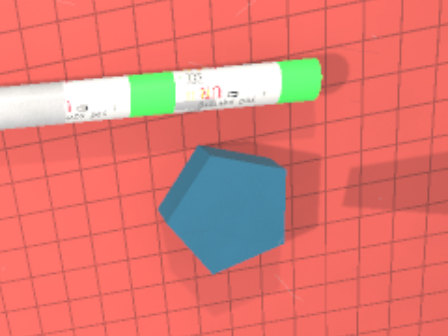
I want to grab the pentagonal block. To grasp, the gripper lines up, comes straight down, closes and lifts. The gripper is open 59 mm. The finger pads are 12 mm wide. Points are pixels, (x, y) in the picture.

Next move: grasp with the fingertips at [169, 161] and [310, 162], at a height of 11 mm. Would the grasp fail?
No
